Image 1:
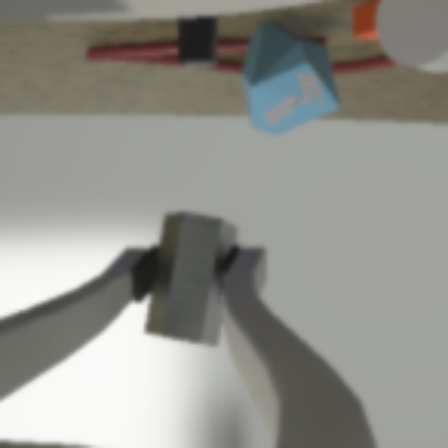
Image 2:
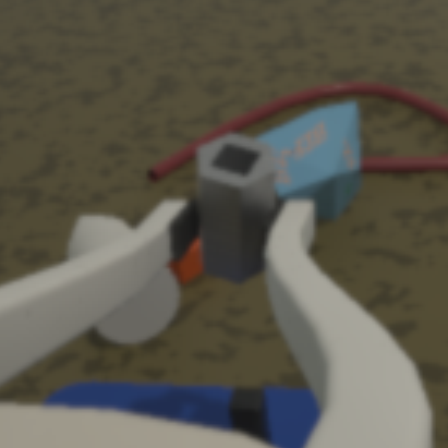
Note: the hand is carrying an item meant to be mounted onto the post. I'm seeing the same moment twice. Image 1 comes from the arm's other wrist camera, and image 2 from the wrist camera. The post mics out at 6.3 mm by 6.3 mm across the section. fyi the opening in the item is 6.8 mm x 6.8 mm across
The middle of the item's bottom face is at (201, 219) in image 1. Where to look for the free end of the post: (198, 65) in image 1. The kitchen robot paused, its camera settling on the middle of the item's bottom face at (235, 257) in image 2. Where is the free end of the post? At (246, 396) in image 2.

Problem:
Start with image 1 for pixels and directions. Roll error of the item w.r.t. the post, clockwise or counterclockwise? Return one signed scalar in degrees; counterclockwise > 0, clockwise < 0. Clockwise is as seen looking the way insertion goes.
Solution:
-13
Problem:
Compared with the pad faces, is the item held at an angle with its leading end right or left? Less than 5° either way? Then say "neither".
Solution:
Right
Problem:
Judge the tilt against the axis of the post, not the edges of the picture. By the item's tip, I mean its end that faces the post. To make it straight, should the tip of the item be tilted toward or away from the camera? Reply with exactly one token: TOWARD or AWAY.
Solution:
TOWARD
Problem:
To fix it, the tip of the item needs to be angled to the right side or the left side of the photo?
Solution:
It needs to be angled to the left side.
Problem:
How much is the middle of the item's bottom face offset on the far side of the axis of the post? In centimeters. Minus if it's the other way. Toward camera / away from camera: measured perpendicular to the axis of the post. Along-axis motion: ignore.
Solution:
0.51
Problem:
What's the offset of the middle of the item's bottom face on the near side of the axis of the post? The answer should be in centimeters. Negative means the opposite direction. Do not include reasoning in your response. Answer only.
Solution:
-0.51
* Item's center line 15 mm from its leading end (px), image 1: (187, 299)
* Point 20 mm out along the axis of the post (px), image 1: (197, 175)
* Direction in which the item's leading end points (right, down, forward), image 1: [0.15, -0.98, 0.16]
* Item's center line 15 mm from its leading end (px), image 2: (235, 194)
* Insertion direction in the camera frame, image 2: [0.00, 0.88, 0.48]
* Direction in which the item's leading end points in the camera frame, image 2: [-0.15, 0.74, 0.65]
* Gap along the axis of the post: 2.81 cm
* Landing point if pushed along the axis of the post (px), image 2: (251, 379)
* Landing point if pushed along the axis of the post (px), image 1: (202, 69)
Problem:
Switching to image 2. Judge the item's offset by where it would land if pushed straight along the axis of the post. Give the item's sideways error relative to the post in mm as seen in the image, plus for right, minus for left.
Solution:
+1.5 mm
